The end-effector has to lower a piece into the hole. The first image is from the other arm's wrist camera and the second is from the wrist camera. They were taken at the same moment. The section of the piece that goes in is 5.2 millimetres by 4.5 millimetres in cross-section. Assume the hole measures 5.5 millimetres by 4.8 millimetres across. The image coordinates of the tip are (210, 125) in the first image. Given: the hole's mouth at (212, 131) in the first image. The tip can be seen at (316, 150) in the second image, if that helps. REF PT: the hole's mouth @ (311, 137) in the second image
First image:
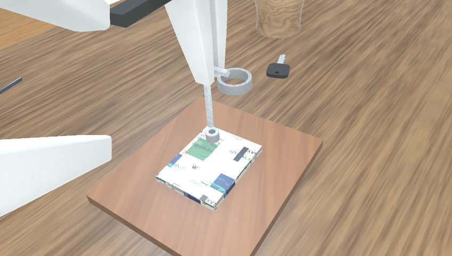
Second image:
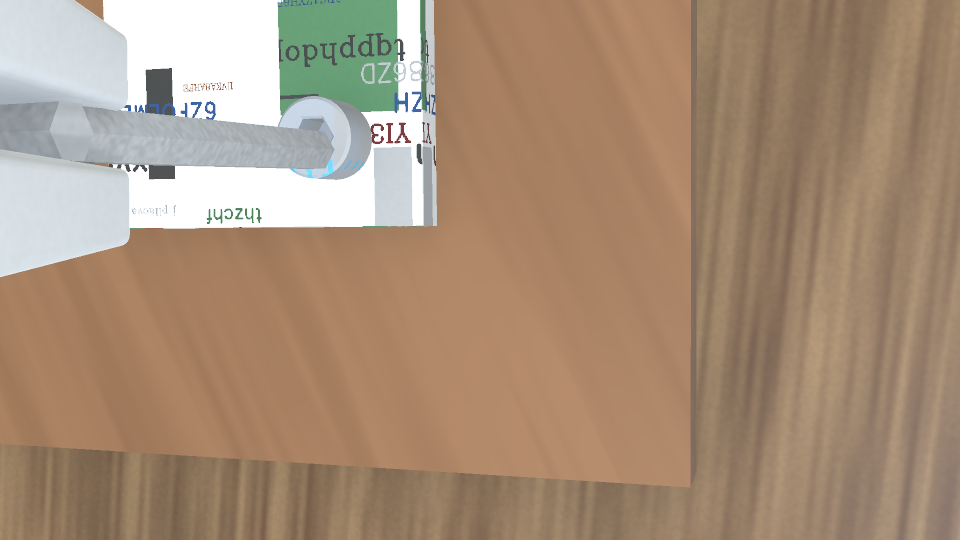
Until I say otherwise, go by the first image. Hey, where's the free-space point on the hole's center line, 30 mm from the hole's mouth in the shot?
(208, 98)
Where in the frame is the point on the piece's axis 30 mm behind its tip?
(207, 92)
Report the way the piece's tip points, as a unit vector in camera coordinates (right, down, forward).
[0.04, 0.77, 0.64]
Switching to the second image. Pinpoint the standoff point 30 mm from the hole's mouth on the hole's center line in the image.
(181, 118)
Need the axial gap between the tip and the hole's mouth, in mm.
3 mm
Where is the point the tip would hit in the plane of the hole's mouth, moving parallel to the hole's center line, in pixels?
(327, 151)
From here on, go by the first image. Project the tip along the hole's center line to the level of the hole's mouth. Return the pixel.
(211, 129)
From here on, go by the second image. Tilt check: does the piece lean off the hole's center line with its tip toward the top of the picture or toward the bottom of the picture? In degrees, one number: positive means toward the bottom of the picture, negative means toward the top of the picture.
-1.4
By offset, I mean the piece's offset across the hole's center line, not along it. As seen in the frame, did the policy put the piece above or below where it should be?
Below
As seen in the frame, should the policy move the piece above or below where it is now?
Above
